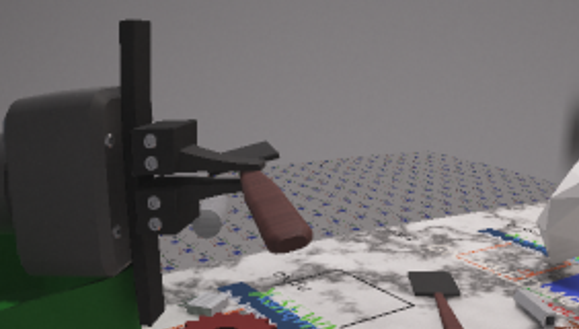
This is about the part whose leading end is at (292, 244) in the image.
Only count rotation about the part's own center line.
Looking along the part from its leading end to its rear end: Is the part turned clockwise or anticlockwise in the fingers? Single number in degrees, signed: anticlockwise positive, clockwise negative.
12.4
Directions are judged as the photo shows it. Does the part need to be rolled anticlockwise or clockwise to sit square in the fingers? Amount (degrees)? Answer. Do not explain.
12.4 deg clockwise
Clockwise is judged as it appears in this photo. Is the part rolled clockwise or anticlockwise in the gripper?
Anticlockwise
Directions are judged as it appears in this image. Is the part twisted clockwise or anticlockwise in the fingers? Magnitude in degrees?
12.4 deg anticlockwise
